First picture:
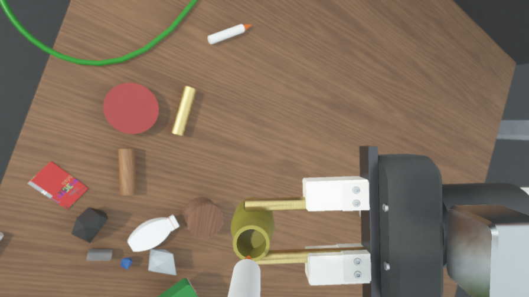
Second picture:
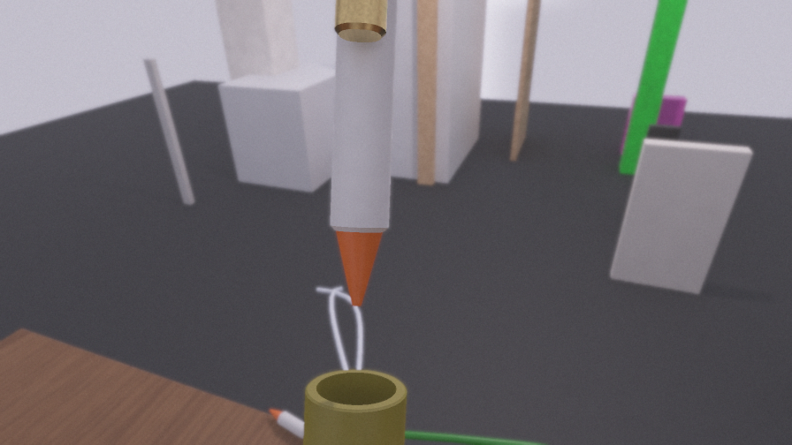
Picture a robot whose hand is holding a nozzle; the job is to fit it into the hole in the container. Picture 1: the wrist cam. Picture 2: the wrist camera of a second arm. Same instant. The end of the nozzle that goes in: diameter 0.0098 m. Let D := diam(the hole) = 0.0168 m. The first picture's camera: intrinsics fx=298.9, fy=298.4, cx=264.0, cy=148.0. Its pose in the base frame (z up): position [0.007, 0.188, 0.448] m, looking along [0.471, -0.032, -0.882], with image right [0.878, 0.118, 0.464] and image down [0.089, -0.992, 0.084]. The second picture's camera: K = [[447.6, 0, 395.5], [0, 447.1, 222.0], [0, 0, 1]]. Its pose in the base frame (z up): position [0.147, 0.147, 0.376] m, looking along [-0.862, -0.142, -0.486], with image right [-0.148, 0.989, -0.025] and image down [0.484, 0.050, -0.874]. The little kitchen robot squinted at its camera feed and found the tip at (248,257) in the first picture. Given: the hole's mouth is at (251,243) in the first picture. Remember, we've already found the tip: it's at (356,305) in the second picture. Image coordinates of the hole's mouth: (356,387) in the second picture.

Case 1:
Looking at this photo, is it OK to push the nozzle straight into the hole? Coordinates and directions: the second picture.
Yes. It's lined up and straight, so push it straight in.
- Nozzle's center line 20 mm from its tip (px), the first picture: (246,275)
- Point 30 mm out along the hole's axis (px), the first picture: (249,266)
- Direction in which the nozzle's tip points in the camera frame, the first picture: [-0.01, -0.04, 1.00]
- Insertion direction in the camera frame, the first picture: [-0.01, -0.03, 1.00]
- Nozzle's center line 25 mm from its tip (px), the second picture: (361,186)
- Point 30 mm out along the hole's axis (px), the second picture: (362,245)
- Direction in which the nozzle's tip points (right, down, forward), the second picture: [-0.04, 1.00, 0.03]
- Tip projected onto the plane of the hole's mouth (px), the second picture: (353,385)
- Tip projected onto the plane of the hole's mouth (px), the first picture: (249,245)
